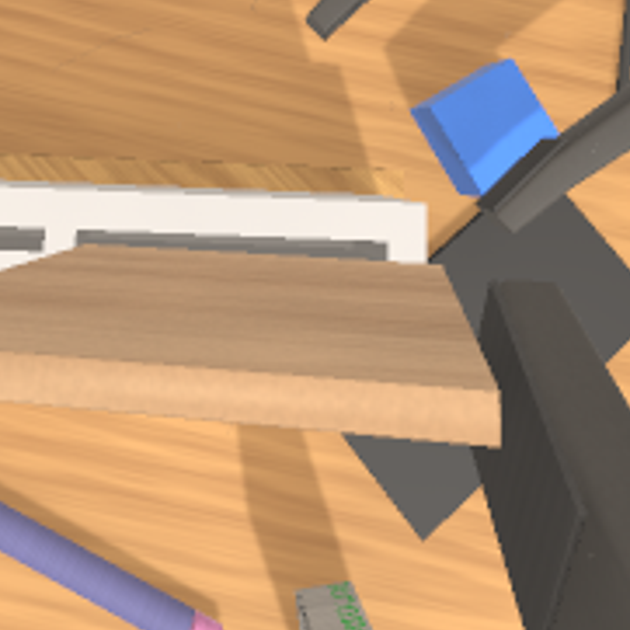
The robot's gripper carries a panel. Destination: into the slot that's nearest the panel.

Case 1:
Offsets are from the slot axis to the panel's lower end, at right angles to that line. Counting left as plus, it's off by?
-2.7 mm

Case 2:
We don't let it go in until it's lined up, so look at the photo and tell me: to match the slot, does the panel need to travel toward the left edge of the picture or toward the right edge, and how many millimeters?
Toward the left edge, 2.7 mm

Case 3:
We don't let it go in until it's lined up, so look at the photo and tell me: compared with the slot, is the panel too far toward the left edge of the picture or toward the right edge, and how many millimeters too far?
Toward the right edge, 2.7 mm

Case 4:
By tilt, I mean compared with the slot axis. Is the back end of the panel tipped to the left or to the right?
left

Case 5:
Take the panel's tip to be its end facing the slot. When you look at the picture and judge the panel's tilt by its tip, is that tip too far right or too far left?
The tip is too far right.
